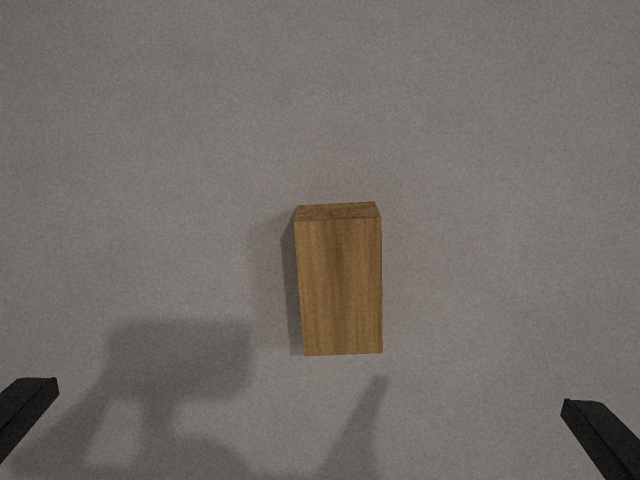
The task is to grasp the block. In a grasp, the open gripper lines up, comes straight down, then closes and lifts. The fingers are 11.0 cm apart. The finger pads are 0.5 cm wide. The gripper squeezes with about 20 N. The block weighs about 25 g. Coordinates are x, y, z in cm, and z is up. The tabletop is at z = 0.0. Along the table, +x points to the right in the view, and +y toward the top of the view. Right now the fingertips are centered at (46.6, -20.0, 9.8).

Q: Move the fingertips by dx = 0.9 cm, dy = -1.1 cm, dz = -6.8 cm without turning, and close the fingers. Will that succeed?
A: No
